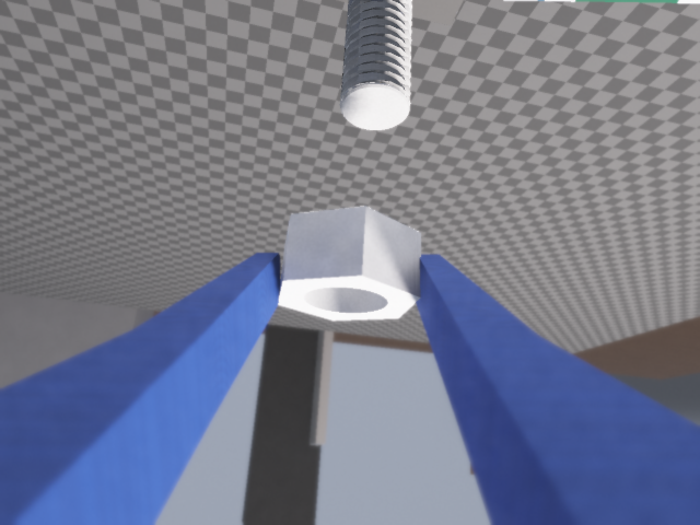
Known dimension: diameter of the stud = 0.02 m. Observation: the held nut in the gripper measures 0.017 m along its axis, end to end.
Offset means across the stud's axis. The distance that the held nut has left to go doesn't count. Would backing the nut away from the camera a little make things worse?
Yes
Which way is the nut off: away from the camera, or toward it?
away
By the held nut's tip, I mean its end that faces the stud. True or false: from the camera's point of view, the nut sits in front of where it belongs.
False
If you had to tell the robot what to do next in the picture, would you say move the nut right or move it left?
I'd say move it right.
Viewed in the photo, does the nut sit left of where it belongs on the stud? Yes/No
Yes
